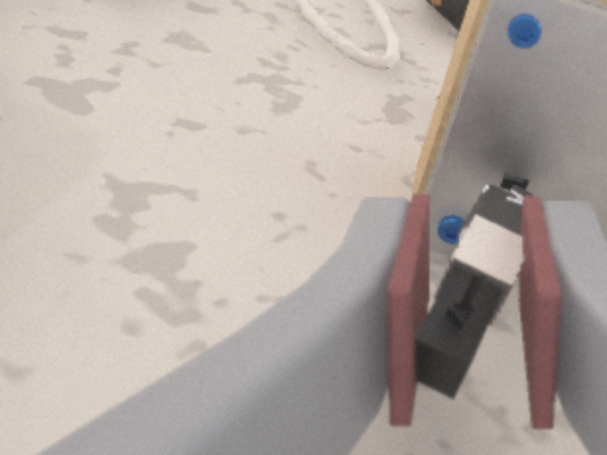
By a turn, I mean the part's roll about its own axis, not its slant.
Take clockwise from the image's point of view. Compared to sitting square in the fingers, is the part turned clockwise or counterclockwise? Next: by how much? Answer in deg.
clockwise, 20°
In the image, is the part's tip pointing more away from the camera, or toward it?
away
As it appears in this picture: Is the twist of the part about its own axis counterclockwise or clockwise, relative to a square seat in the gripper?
clockwise
